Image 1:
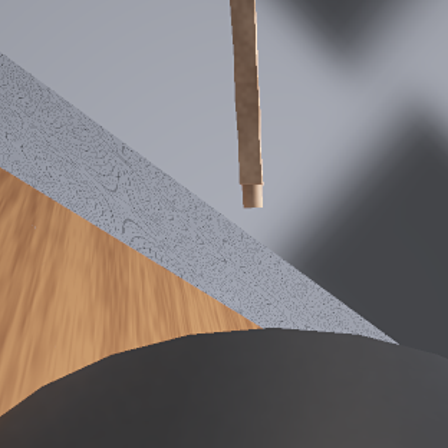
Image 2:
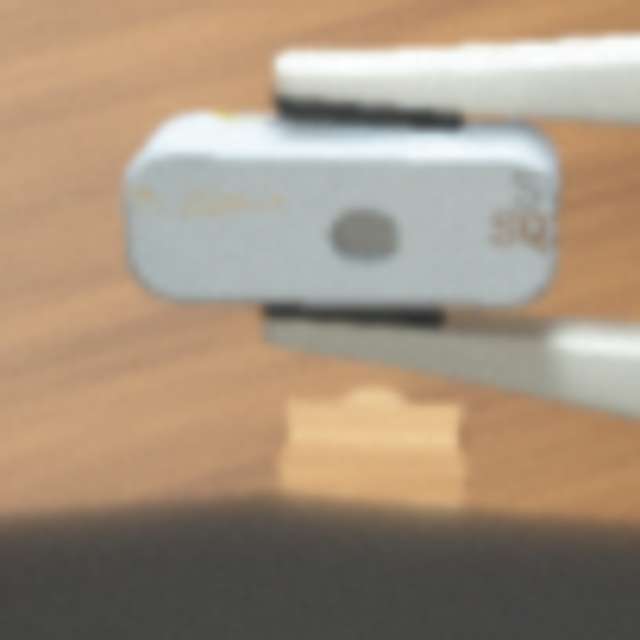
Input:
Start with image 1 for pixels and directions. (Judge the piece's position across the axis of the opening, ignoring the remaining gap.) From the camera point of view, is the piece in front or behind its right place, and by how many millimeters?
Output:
In front, 4 mm
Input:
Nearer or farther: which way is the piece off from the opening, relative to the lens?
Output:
Nearer
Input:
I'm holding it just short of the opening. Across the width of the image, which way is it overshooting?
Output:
To the left.
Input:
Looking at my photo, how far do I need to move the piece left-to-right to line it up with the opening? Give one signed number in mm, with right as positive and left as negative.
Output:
+8 mm
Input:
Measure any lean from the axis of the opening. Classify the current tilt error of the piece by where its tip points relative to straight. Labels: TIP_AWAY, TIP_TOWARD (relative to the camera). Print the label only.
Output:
TIP_AWAY
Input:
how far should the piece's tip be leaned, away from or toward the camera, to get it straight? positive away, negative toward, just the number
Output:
-4°
